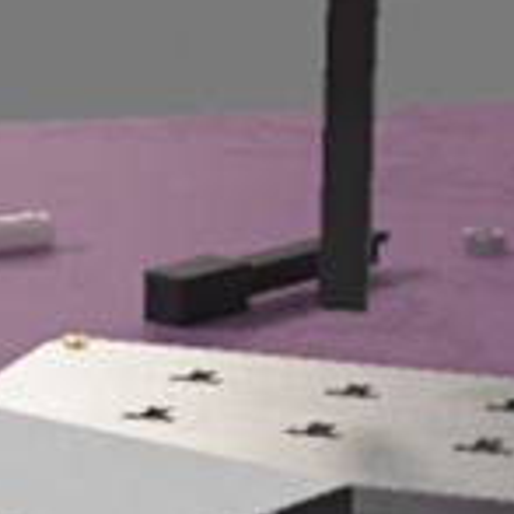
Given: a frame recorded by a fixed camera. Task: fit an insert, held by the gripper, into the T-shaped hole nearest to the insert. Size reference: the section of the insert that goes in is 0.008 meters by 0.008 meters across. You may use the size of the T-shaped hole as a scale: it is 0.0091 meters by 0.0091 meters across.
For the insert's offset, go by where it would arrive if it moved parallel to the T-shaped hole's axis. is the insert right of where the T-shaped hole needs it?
no

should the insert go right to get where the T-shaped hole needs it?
yes

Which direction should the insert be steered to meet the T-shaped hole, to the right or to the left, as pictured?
It should be steered to the right.
